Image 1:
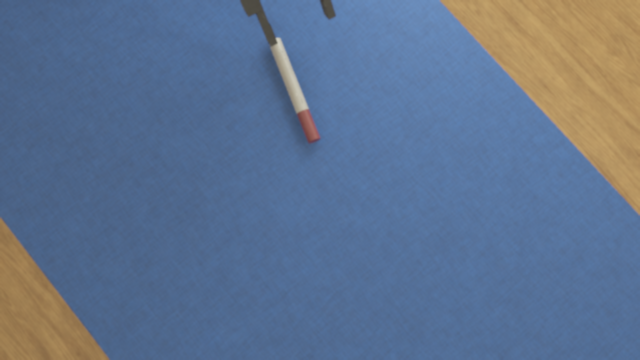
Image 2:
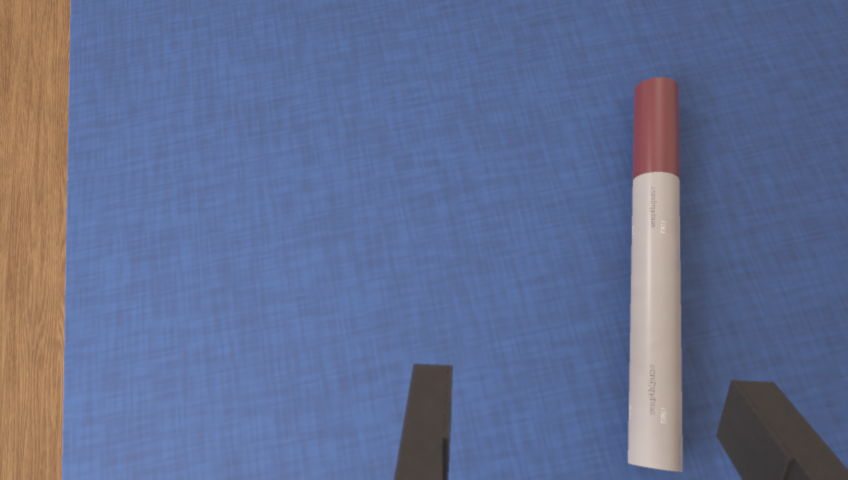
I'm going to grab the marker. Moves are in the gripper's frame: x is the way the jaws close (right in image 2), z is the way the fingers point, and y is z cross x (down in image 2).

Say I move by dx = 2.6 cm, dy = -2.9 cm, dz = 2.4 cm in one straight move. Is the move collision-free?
Yes

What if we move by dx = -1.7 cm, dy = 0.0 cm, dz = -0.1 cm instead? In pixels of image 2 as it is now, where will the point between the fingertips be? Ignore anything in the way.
(515, 398)

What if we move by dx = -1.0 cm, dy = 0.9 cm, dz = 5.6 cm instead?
(522, 317)

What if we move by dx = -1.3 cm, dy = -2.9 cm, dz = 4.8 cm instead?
(522, 224)

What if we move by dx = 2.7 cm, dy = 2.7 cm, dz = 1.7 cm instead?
(655, 440)

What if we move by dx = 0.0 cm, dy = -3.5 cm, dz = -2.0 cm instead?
(626, 319)
